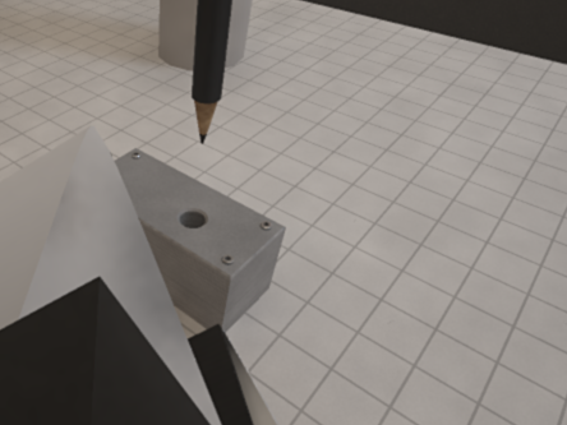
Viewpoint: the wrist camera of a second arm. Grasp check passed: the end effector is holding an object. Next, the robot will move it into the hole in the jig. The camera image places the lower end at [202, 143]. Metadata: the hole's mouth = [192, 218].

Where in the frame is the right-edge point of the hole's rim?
[205, 219]
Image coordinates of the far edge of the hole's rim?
[193, 209]
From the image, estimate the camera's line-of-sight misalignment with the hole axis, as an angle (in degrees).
48°
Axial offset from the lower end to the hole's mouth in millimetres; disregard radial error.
31.5 mm
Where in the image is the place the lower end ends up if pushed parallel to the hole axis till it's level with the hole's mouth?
[196, 213]
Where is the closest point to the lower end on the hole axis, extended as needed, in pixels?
[198, 147]
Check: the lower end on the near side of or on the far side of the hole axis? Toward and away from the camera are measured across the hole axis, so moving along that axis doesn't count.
far side
